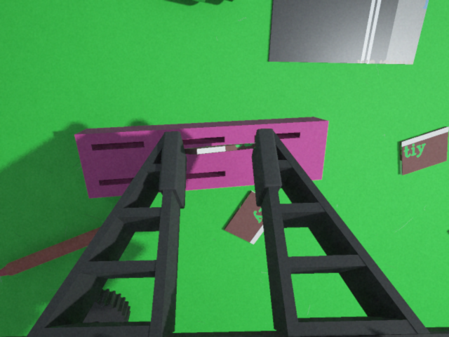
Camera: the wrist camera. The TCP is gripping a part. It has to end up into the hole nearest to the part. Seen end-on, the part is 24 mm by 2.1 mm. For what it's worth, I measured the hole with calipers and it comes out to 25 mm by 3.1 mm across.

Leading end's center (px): (202, 149)
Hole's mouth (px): (200, 141)
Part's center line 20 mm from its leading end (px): (216, 148)
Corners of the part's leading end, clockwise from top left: (177, 149), (225, 144), (225, 148), (177, 153)
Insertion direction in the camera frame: [-0.12, -0.33, 0.93]

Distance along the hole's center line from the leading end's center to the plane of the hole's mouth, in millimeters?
Can't tell exactly when looking along the axis: about 0 to 12 mm. A side view would help.
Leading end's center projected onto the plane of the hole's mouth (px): (200, 144)

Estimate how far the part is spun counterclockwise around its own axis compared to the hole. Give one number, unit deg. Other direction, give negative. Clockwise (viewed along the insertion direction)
0

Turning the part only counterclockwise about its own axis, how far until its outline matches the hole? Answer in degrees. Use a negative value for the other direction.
0

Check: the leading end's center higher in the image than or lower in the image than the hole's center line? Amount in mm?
2 mm lower

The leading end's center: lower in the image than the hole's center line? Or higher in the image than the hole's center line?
Lower

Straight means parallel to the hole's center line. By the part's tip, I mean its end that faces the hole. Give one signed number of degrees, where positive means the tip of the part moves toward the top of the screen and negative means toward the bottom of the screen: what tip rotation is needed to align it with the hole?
14

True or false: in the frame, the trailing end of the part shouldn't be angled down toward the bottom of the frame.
False
